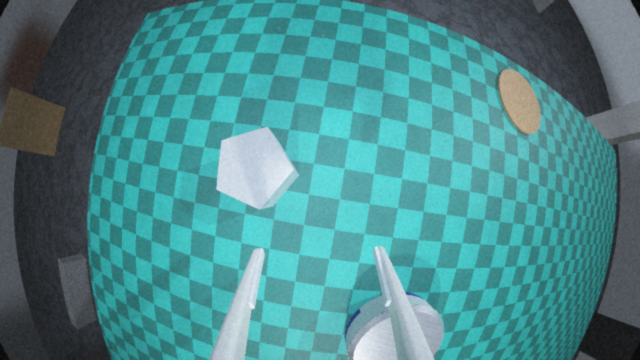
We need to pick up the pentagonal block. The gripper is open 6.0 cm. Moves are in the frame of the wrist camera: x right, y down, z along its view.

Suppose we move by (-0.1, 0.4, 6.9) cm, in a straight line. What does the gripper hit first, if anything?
The table

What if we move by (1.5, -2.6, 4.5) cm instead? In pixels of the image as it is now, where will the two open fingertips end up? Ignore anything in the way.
(298, 198) and (380, 196)

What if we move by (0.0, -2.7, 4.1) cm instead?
(276, 197) and (361, 196)

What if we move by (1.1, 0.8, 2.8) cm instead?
(291, 250) and (379, 248)

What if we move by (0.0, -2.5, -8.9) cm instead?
(136, 263) and (496, 258)
